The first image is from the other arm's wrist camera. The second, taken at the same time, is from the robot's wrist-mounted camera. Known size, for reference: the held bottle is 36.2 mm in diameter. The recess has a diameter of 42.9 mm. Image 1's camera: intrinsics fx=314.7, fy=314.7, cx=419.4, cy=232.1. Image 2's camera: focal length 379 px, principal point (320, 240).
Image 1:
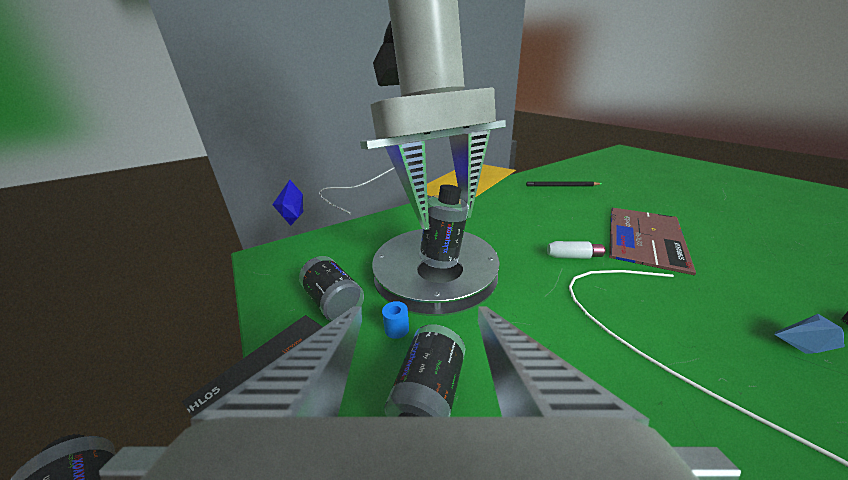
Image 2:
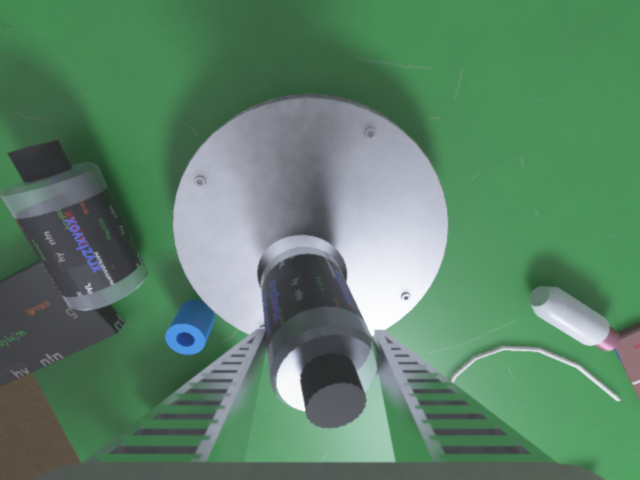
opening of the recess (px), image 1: (440, 268)
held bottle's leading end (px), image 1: (438, 259)
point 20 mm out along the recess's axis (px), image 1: (439, 250)
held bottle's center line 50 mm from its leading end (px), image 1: (447, 209)
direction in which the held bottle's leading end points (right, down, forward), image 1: [-0.13, 0.90, 0.41]
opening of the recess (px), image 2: (302, 276)
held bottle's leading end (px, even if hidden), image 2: (301, 280)
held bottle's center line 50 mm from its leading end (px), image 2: (323, 358)
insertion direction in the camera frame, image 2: [0.00, -0.43, 0.90]
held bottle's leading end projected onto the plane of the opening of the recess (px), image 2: (301, 271)
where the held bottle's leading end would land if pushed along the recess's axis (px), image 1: (438, 266)
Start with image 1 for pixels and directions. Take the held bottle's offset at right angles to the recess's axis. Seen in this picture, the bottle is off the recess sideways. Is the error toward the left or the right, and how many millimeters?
Toward the left, 1.4 mm
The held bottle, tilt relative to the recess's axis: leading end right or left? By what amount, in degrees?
left, 10°
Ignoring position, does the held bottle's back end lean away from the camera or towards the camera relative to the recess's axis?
away
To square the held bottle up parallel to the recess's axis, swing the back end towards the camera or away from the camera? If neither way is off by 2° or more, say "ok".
towards
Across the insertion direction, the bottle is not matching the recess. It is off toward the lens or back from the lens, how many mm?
Back from the lens, 2.4 mm.
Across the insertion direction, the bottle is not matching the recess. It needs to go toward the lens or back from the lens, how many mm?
Toward the lens, 2.4 mm.
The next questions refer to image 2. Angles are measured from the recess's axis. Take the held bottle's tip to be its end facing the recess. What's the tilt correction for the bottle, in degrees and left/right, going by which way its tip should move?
11° right
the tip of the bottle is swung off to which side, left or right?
left
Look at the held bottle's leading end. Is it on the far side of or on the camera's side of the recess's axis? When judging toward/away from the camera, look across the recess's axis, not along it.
camera's side
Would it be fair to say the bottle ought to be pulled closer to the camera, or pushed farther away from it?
pushed
